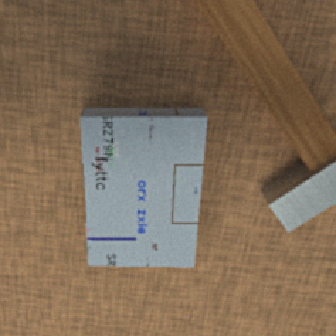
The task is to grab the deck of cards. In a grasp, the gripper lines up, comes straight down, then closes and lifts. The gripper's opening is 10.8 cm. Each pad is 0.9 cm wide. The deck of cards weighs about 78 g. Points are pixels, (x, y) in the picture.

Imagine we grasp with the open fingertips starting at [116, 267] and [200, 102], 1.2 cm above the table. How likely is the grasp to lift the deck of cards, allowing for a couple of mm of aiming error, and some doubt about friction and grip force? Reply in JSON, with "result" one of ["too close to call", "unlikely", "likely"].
{"result": "too close to call"}
